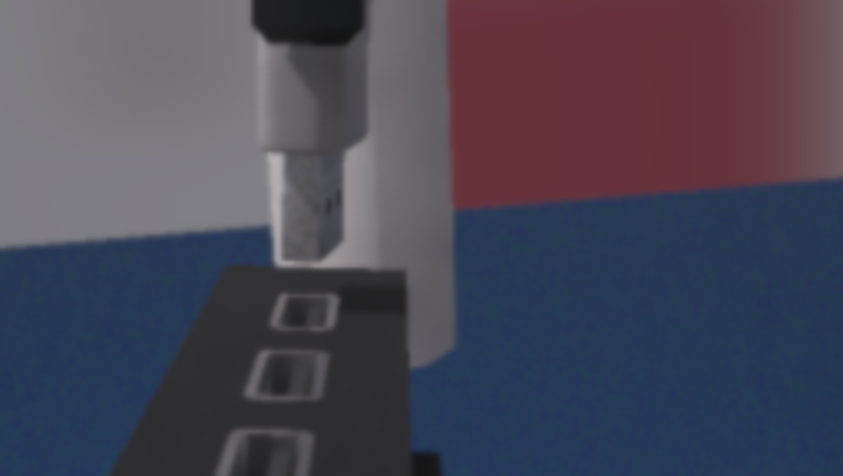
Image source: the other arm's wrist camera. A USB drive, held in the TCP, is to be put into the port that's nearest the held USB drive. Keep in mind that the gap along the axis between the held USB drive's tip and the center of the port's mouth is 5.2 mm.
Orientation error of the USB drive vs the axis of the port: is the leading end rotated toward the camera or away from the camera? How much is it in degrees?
Toward, 1 degree
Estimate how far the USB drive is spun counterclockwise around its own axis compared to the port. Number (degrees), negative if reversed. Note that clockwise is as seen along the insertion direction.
-9
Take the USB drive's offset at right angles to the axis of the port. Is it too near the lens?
No
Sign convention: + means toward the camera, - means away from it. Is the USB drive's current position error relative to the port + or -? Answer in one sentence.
The error is -.
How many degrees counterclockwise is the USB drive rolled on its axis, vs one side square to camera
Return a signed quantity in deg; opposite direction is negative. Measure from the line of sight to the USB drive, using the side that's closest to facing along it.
-13
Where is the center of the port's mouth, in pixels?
[305, 311]
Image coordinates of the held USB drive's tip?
[313, 251]
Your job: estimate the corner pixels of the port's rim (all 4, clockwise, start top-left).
[287, 295], [331, 297], [325, 328], [277, 326]
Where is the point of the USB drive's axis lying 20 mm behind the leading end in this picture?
[315, 71]
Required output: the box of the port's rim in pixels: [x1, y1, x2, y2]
[277, 295, 331, 328]
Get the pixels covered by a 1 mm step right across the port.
9.3
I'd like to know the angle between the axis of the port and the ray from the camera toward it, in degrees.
75 degrees
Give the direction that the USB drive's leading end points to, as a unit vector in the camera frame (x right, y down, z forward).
[-0.01, 0.99, 0.11]
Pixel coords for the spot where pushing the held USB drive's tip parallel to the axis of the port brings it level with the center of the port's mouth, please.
[312, 297]
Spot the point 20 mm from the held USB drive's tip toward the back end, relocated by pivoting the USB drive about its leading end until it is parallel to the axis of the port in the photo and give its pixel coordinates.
[316, 72]
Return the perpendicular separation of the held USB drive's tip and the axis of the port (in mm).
5.9 mm
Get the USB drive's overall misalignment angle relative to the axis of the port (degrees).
1 degree
